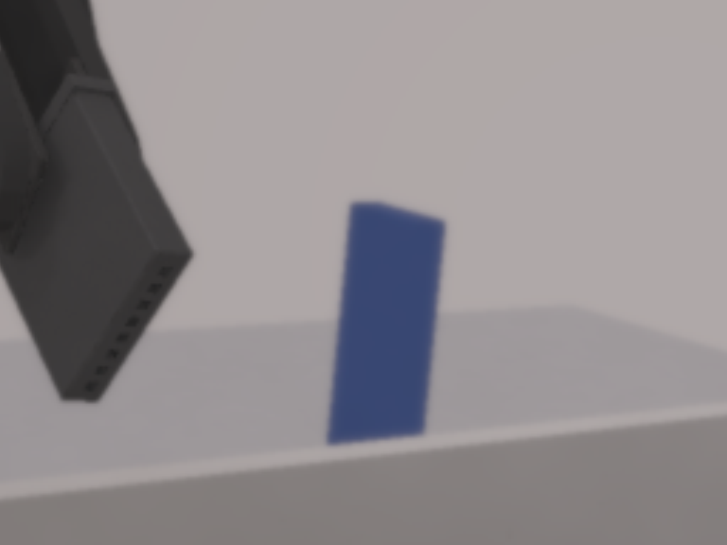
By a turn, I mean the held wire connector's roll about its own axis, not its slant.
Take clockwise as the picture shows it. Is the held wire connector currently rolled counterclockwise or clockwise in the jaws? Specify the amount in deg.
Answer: clockwise, 8.1°
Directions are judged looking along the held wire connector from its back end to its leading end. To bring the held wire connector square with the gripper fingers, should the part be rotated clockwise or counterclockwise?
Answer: clockwise
